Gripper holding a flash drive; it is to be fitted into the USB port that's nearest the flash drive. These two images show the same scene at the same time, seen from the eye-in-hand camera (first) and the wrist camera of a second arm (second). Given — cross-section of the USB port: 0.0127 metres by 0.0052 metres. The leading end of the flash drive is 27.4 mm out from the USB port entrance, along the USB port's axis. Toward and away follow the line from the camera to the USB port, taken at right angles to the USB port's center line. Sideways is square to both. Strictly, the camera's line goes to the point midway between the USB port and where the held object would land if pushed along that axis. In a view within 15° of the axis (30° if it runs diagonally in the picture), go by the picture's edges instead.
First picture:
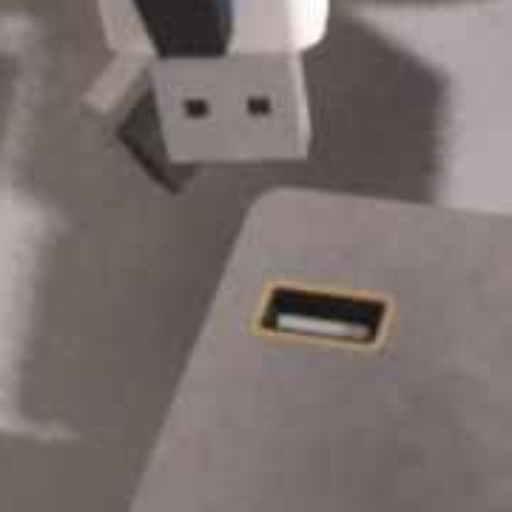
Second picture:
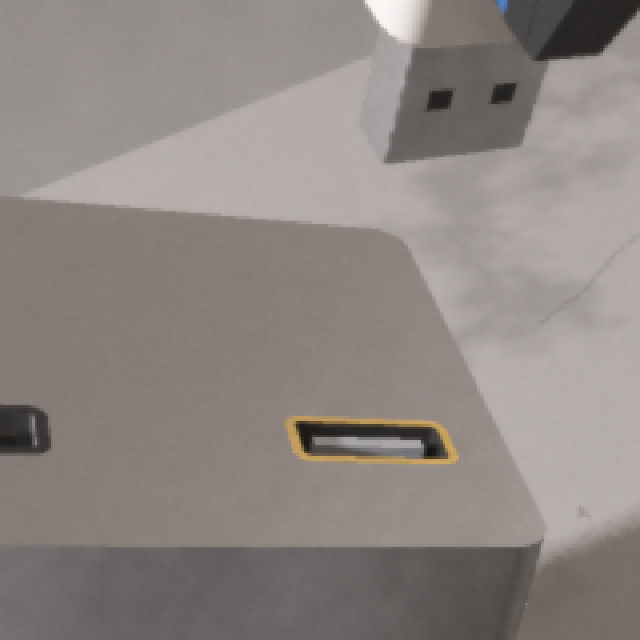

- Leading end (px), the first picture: (240, 147)
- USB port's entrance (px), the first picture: (322, 315)
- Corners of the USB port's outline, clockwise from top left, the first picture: (273, 286), (388, 302), (374, 345), (257, 328)
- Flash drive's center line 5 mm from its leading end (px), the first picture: (232, 99)
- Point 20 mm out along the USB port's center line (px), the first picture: (270, 200)
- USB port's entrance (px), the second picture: (372, 440)
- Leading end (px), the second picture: (440, 137)
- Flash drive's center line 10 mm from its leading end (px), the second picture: (472, 25)
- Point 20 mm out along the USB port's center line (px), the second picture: (412, 225)
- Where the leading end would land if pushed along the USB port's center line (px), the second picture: (382, 442)
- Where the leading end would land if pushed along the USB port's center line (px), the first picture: (316, 312)

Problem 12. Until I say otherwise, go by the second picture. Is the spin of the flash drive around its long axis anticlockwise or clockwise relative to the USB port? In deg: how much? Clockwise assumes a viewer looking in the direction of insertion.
Anticlockwise, 16°

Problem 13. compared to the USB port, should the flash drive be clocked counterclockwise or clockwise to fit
clockwise

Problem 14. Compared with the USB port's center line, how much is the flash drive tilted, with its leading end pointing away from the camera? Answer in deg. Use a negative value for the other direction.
17

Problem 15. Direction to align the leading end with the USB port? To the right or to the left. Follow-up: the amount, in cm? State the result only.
Left, 0.09 cm

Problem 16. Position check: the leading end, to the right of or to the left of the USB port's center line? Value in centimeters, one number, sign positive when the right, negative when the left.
0.09

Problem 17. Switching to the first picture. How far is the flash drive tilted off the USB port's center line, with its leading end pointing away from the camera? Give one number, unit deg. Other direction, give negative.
-13
